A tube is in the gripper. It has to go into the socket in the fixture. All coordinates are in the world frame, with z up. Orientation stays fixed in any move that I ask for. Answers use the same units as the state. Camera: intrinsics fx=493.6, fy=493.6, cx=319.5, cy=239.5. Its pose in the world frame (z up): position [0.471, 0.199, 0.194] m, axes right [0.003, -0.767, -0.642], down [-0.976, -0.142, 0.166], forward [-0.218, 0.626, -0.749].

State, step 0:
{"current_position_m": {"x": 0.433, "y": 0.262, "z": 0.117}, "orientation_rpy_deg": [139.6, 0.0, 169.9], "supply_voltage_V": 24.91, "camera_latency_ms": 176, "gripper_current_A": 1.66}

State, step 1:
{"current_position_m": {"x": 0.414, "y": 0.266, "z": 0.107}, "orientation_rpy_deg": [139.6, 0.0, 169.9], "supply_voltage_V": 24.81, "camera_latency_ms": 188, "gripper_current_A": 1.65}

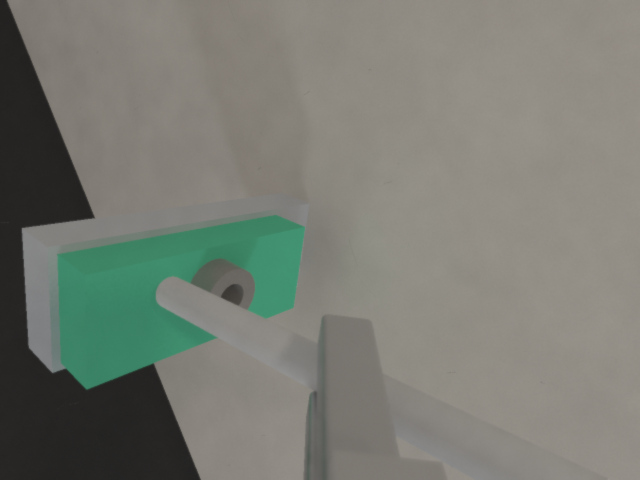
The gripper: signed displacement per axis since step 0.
{"x": -0.019, "y": 0.004, "z": -0.010}
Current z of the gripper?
0.107
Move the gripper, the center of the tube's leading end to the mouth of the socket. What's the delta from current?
{"x": -0.012, "y": 0.006, "z": -0.031}
